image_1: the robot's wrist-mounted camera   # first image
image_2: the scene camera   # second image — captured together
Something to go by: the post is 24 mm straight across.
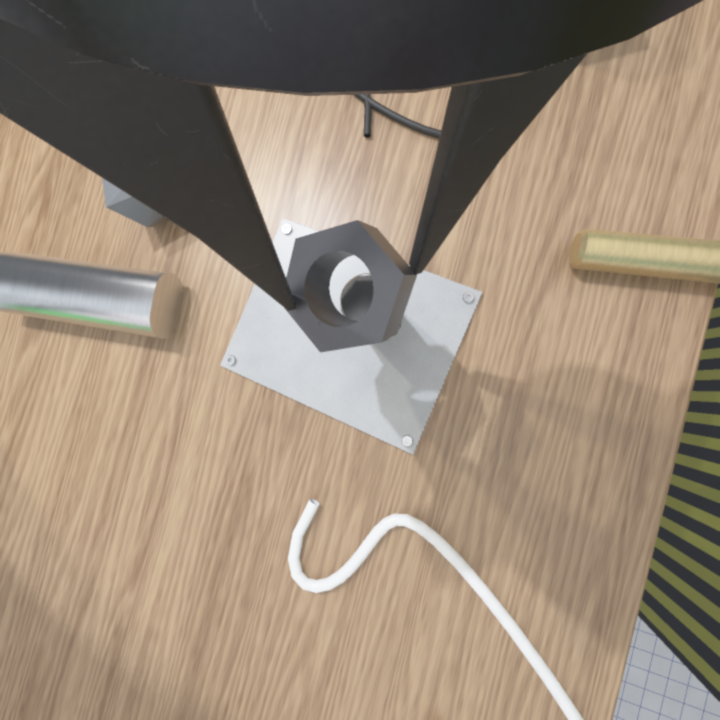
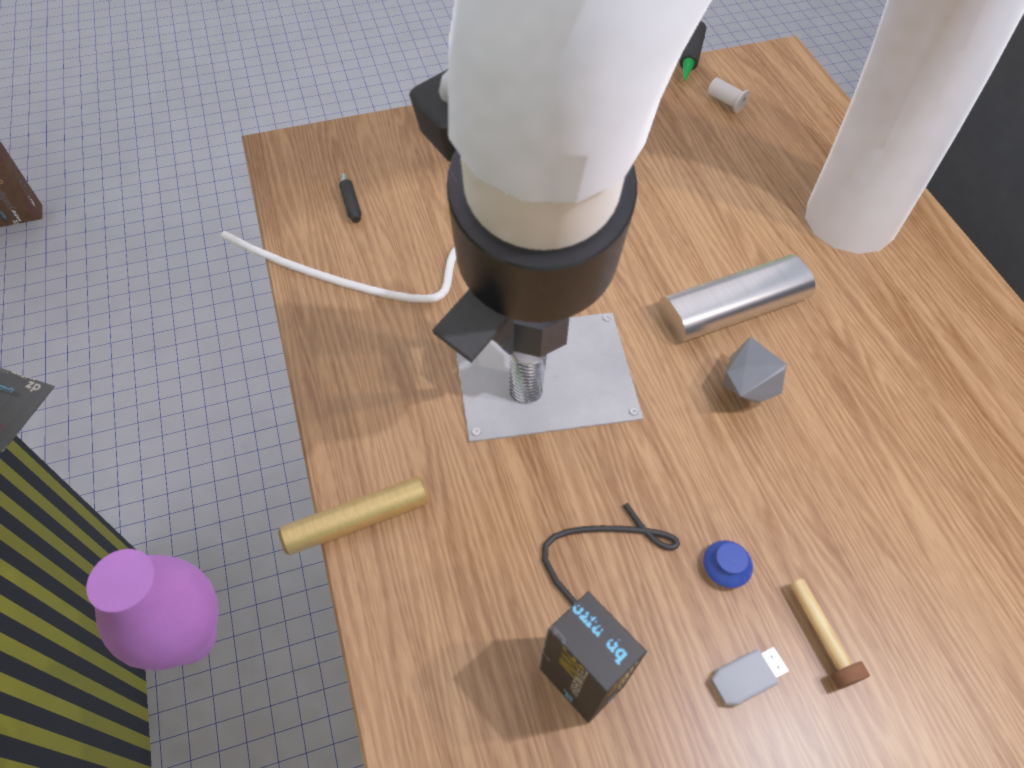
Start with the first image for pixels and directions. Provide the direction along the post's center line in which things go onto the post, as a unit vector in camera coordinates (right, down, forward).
[0.16, 0.07, 0.99]

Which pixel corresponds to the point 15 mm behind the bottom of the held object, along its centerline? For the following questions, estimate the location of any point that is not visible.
(344, 289)

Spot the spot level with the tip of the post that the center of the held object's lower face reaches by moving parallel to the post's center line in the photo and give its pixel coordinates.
(364, 296)

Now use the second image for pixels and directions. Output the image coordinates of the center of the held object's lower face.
(532, 336)

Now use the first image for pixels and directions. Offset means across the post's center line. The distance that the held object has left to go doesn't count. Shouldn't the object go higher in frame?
No

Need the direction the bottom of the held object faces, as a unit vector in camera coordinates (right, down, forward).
[0.34, -0.20, 0.92]

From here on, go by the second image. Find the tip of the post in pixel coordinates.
(528, 348)

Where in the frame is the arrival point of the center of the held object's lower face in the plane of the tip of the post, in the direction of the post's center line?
(531, 349)

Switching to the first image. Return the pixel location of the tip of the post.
(367, 300)

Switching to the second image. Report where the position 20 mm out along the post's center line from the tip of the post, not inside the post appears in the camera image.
(530, 330)

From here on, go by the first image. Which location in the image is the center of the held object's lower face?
(359, 288)

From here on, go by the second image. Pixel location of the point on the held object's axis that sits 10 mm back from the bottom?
(533, 323)

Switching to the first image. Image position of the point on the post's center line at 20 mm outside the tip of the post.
(359, 287)

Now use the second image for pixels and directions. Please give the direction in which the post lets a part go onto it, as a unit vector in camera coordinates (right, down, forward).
[-0.02, 0.54, 0.84]

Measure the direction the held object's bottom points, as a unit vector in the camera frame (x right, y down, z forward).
[-0.05, 0.78, 0.62]

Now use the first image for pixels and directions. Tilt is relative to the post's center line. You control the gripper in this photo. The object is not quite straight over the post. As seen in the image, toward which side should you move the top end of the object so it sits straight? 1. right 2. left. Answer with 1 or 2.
1

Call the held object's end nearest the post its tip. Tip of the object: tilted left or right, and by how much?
Right by 11°

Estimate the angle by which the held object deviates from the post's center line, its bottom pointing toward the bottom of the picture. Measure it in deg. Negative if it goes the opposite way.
-15

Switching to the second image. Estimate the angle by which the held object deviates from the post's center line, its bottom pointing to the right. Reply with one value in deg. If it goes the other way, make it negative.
0
